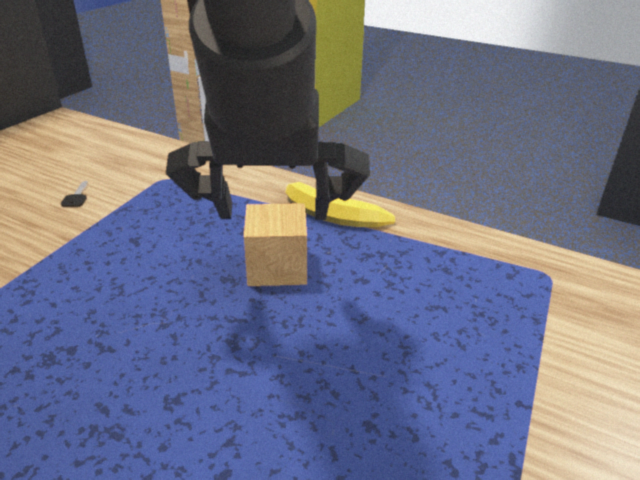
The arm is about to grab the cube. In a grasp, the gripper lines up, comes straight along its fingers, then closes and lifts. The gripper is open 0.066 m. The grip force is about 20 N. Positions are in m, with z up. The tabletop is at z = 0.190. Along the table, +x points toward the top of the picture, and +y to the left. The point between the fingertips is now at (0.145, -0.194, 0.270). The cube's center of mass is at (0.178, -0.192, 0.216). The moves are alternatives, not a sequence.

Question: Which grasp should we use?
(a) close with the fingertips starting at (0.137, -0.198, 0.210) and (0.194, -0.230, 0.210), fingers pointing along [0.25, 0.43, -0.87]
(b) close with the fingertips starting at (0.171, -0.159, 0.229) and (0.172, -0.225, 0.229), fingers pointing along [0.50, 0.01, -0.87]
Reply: (b)

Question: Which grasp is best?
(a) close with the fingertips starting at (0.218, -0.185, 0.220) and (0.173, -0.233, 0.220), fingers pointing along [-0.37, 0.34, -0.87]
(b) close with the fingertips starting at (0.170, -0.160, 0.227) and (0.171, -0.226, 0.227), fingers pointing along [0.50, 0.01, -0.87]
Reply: (b)

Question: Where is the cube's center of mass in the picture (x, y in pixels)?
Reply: (276, 244)
